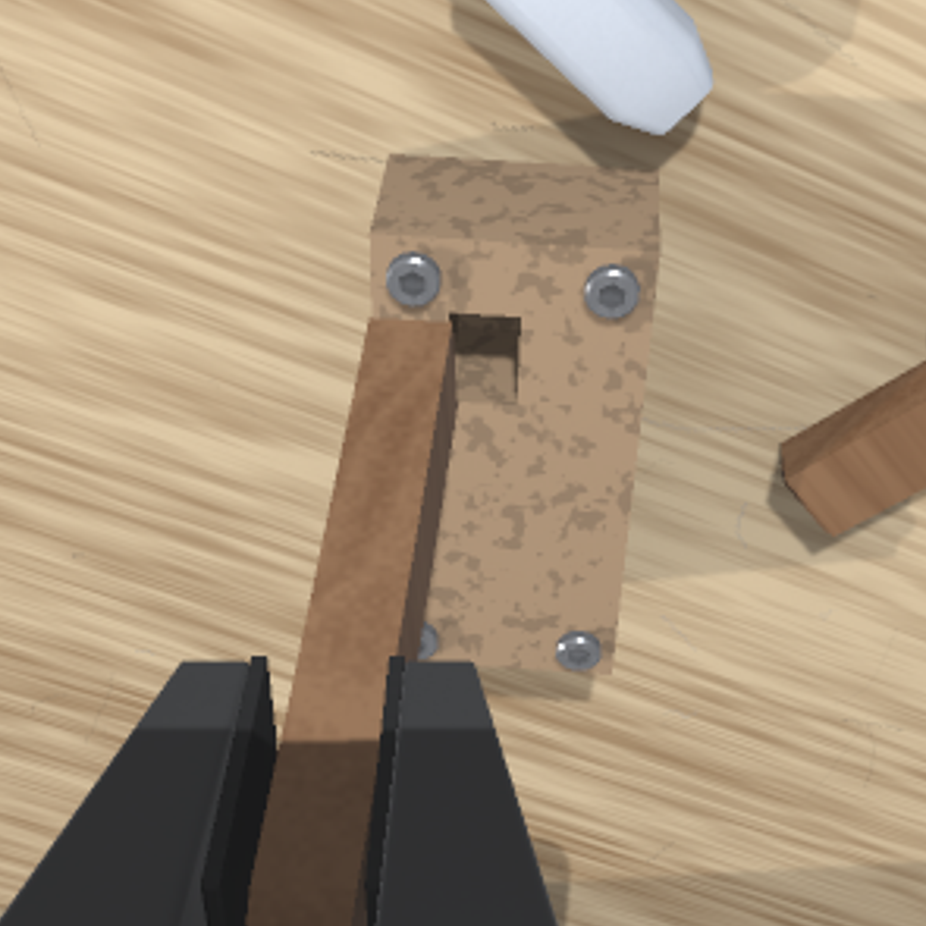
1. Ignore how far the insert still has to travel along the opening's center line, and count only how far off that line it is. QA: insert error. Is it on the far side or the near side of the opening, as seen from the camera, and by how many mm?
Near side, 15 mm
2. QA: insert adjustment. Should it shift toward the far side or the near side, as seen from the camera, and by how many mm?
Far side, 15 mm
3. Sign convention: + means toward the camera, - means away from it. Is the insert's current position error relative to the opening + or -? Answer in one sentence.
The error is +.
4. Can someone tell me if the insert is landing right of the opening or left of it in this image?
It's landing left of it.
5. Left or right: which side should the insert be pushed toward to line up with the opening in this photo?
right
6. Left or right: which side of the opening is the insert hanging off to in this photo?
left
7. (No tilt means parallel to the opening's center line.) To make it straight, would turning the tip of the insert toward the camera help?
No
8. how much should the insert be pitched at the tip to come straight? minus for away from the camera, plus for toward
-12.7°
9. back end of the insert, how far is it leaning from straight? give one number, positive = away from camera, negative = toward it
+12.7°
